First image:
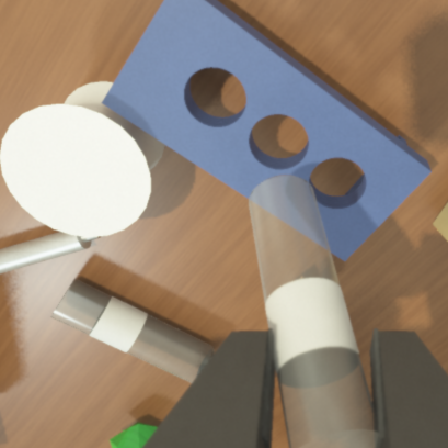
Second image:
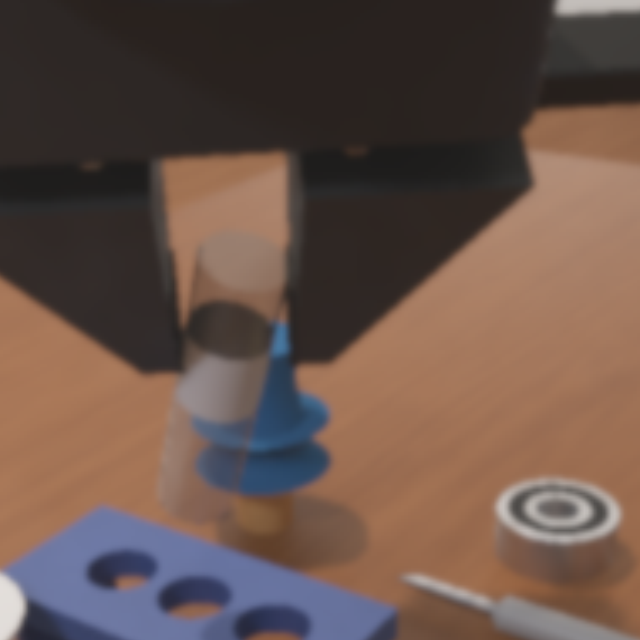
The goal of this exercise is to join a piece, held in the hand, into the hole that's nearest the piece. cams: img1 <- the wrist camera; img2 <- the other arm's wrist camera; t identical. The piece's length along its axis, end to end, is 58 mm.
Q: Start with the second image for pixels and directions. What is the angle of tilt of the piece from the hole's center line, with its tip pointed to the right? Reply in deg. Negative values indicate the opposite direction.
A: -11
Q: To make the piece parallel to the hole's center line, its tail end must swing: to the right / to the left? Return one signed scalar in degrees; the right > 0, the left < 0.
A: -11
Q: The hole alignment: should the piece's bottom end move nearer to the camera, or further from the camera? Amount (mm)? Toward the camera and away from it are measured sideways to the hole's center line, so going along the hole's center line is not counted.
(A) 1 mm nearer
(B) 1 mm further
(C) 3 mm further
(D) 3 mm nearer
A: C
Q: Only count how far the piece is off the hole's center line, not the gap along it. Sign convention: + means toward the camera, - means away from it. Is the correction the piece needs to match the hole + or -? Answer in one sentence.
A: The correction is -.
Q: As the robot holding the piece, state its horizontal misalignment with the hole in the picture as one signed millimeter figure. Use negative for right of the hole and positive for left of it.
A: -2 mm
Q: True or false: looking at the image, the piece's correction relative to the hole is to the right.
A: False
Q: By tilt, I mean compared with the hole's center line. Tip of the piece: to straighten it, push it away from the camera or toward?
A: Toward
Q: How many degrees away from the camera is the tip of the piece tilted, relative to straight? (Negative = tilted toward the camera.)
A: 19°
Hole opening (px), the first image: (278, 142)
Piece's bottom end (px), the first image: (280, 196)
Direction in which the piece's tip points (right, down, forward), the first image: [-0.21, -0.72, 0.66]
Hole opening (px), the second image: (194, 596)
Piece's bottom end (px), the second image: (195, 498)
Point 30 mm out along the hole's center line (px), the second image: (182, 472)
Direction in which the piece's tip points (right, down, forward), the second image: [-0.19, 0.59, 0.78]
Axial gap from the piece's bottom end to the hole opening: 26 mm
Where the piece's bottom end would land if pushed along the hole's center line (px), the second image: (204, 603)
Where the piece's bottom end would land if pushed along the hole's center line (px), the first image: (287, 151)
